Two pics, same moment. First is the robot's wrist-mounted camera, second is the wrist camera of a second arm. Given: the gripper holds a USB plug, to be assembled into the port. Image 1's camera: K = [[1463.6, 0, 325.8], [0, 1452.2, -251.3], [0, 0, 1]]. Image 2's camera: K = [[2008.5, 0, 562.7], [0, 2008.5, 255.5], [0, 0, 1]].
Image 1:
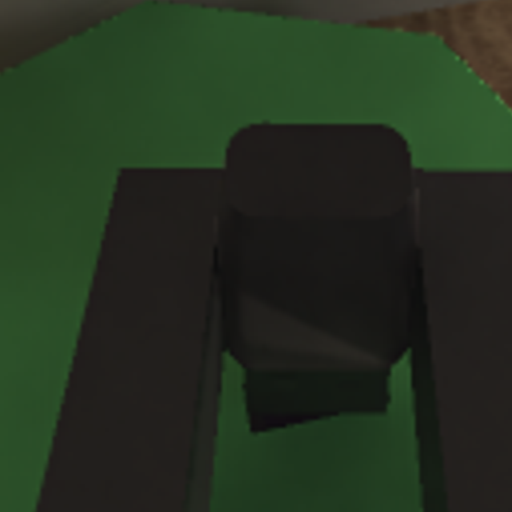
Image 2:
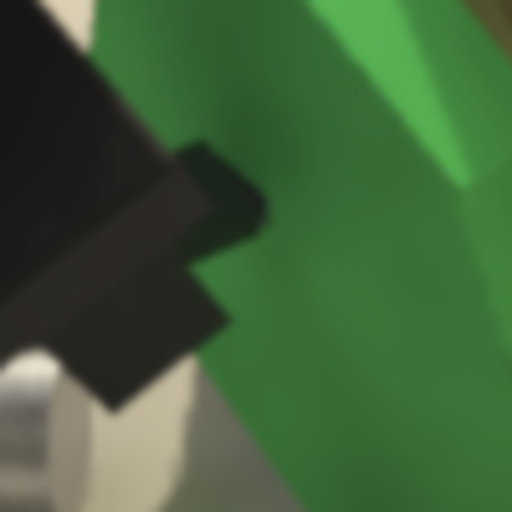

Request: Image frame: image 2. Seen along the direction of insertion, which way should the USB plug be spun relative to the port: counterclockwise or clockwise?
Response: It should be spun counterclockwise.
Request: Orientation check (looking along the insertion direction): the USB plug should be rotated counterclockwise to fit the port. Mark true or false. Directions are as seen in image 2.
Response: True
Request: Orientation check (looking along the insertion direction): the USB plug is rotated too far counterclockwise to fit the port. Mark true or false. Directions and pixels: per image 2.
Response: False
